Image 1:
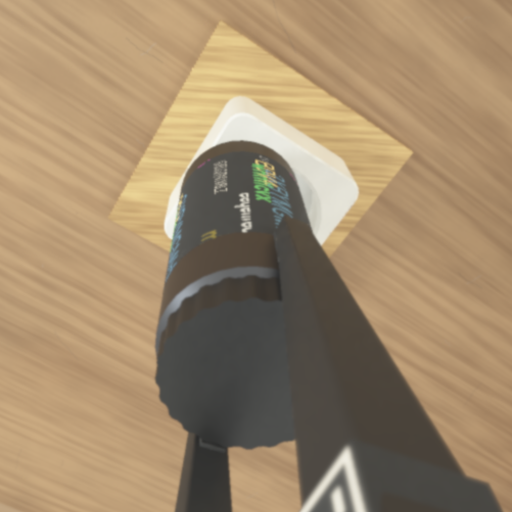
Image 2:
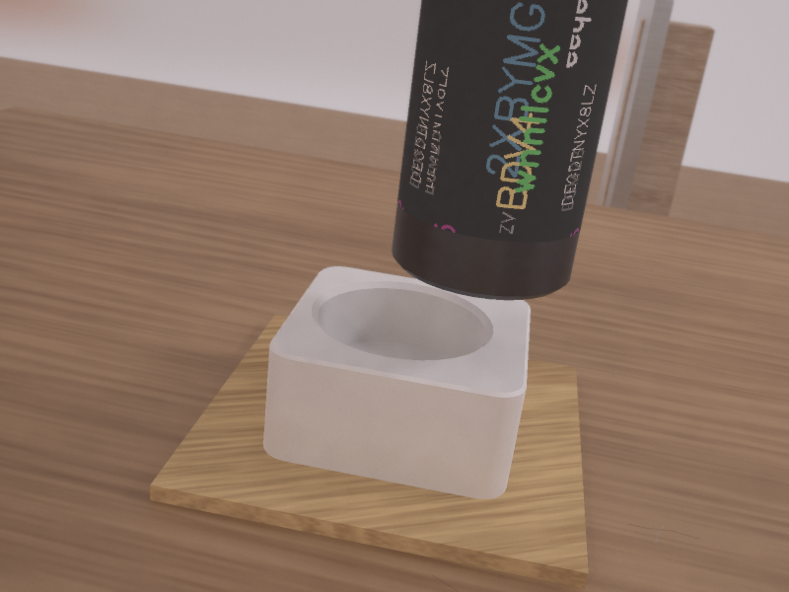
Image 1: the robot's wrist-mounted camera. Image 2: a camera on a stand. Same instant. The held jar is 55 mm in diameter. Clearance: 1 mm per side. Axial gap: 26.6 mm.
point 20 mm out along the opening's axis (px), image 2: (409, 261)
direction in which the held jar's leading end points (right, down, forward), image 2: [-0.11, 0.91, 0.39]
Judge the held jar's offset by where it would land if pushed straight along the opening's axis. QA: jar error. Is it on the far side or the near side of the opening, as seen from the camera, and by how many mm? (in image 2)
Near side, 12.9 mm
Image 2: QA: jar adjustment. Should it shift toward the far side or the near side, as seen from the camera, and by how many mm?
Far side, 12.9 mm
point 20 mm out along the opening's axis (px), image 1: (265, 233)
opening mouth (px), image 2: (402, 317)
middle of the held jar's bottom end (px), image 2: (479, 266)
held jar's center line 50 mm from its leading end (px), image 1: (242, 245)
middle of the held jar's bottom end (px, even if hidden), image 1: (239, 197)
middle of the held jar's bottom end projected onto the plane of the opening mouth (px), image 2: (467, 343)
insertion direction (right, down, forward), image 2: [-0.11, 0.91, 0.39]
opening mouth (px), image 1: (263, 217)
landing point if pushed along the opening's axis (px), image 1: (238, 177)
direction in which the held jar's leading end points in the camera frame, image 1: [-0.02, -0.51, 0.86]
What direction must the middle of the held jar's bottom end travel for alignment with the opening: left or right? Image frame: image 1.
right
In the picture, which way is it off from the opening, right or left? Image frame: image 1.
left
